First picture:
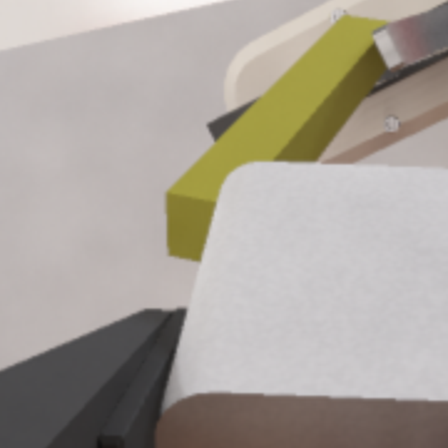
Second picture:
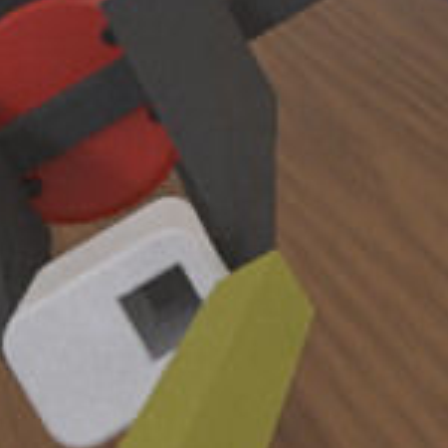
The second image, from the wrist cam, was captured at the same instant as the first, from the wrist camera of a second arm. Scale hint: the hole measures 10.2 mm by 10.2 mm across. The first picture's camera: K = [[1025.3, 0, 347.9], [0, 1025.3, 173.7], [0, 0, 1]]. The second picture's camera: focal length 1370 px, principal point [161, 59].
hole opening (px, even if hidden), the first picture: [296, 233]
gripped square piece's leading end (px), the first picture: [200, 231]
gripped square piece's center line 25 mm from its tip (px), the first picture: [267, 154]
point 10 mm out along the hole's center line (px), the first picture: [301, 195]
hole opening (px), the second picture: [167, 313]
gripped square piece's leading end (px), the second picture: [265, 295]
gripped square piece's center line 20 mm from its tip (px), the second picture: [240, 348]
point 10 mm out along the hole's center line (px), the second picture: [167, 327]
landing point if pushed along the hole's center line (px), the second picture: [261, 288]
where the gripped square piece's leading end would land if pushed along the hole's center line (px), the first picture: [193, 255]

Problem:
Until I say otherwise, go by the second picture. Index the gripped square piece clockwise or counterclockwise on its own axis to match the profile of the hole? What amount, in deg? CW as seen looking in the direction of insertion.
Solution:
1 deg clockwise

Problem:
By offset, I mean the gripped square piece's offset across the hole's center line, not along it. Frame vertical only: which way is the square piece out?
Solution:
Toward the top

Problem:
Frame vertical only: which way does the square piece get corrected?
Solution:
Toward the bottom

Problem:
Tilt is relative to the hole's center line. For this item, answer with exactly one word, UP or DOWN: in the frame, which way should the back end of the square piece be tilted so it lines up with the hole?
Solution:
UP

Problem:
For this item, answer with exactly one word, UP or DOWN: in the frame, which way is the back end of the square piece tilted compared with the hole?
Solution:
DOWN

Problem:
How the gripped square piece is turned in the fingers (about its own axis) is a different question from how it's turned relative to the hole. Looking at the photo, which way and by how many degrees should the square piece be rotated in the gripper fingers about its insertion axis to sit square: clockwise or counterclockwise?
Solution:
clockwise, 32°

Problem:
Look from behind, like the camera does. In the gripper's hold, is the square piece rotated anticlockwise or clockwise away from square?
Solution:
It's rotated anticlockwise by 32 degrees.

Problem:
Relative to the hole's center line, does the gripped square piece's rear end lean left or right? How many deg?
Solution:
13 deg left

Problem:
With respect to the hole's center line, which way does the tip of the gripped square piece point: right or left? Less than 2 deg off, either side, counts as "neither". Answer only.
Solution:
right

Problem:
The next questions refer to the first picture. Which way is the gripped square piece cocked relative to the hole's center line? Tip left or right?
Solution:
left

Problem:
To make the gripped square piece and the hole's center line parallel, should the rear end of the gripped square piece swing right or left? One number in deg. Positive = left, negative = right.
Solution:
+15
